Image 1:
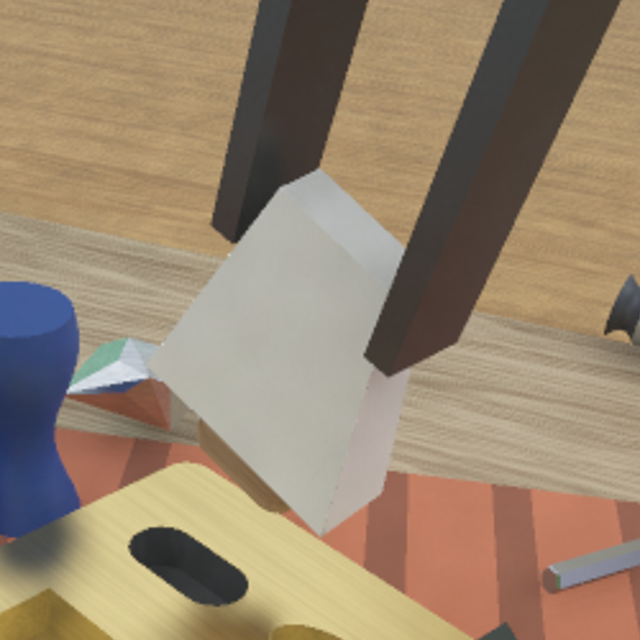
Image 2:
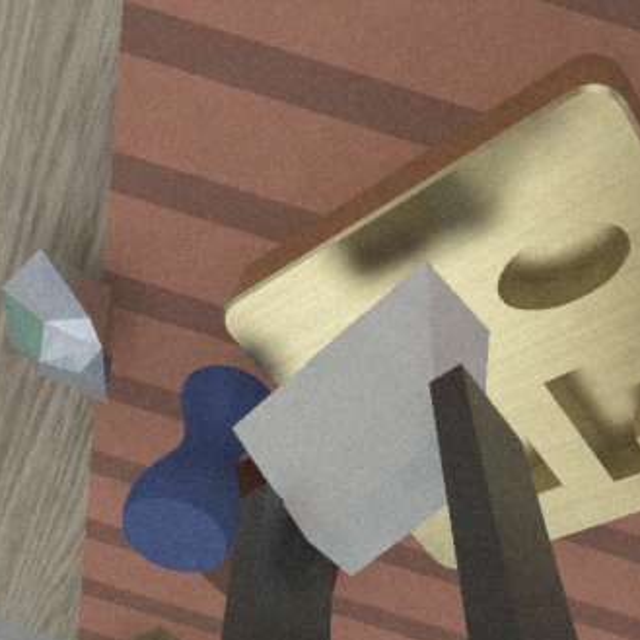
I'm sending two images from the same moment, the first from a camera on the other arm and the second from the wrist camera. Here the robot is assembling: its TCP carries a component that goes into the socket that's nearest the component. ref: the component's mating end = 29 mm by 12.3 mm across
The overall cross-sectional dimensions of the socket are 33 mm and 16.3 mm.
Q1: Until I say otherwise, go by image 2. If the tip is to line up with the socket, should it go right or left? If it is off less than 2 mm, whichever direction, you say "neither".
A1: Right
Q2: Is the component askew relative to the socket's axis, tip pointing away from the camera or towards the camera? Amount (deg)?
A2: 14 degrees away
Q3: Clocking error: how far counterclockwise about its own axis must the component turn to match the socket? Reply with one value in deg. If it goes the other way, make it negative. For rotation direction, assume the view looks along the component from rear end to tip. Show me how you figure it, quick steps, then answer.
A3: Across its tip, its midline runs from (305, 396) to (400, 315)
Matched to the socket, that would run from (302, 393) to (403, 318)
So it's rolled about 5° counterclockwise
Final answer: -5
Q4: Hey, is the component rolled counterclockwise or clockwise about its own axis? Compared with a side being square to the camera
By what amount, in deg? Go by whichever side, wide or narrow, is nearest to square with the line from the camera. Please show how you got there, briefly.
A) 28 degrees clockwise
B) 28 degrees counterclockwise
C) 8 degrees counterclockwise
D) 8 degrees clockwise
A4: Across its tip, its midline runs from (305, 396) to (400, 315)
Square to the camera, that would run from (290, 373) to (413, 339)
So it's rolled about 28° counterclockwise
Final answer: B
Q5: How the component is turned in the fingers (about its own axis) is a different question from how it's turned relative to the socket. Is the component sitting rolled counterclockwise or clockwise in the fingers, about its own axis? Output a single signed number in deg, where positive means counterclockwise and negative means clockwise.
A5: 5
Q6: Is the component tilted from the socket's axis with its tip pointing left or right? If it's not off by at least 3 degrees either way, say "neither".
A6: Left
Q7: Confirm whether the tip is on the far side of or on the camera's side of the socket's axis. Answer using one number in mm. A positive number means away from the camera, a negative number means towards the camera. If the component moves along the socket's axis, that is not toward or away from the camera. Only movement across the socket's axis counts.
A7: -11.2
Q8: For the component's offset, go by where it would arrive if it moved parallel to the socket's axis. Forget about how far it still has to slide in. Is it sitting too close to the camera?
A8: Yes
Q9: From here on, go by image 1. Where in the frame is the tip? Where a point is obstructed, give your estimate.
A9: (247, 466)
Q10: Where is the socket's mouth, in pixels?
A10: (187, 564)
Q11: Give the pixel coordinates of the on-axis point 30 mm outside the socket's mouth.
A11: (196, 444)
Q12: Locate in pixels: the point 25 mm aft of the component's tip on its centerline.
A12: (288, 377)
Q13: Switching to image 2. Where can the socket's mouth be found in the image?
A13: (395, 351)
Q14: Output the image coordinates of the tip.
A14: (351, 356)
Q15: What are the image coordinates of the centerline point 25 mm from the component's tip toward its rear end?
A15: (367, 413)
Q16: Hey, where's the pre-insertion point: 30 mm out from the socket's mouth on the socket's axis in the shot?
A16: (376, 433)
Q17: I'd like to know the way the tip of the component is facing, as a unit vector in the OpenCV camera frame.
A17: [-0.07, -0.54, 0.84]
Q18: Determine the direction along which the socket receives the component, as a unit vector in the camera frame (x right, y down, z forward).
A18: [0.21, -0.68, 0.71]
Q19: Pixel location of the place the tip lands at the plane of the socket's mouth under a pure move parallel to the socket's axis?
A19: (366, 304)
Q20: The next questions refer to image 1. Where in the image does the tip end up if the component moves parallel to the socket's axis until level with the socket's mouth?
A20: (238, 544)
